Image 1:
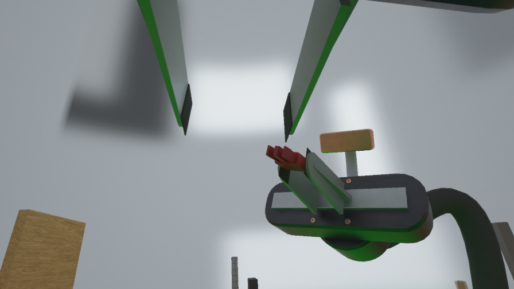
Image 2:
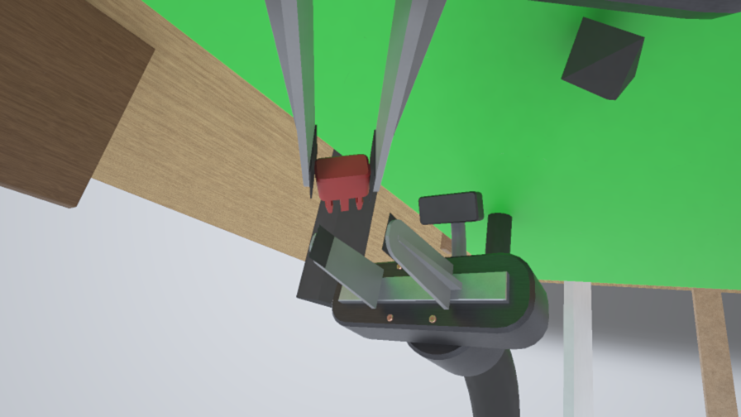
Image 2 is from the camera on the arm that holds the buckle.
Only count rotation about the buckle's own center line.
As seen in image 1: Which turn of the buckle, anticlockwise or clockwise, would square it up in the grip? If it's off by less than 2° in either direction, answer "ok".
Anticlockwise
